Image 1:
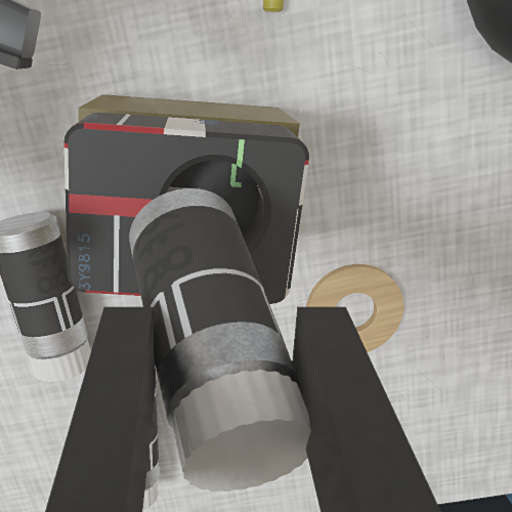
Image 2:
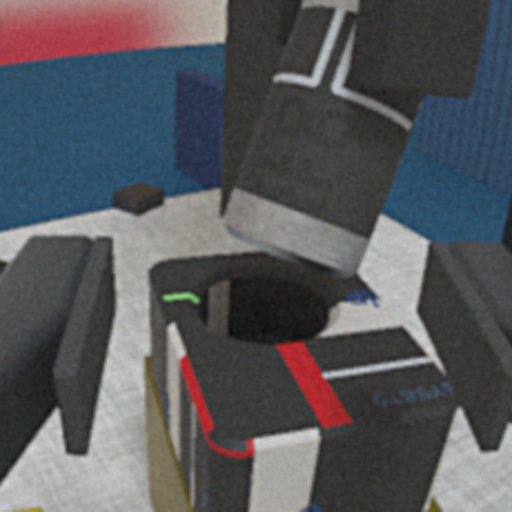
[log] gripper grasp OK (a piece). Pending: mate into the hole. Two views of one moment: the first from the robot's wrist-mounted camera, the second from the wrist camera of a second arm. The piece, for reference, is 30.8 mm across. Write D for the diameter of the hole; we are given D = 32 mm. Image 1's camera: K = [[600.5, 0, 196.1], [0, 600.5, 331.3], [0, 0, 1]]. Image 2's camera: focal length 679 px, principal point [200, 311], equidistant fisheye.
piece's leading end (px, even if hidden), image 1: [181, 229]
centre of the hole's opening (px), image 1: [213, 213]
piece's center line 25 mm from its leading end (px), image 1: [200, 290]
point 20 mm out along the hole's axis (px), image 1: [215, 231]
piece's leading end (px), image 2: [287, 254]
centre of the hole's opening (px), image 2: [264, 301]
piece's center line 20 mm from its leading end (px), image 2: [320, 166]
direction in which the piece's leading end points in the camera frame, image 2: [-0.34, 0.92, 0.20]
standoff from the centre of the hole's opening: 17.2 mm
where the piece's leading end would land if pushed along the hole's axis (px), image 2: [280, 323]
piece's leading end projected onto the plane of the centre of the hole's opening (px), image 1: [182, 213]
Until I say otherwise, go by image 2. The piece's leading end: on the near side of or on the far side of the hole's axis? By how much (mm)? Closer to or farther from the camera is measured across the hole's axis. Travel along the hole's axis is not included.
8.7 mm to the near side
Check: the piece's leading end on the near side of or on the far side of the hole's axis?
near side
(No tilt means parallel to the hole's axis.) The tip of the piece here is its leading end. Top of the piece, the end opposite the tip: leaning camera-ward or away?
Away
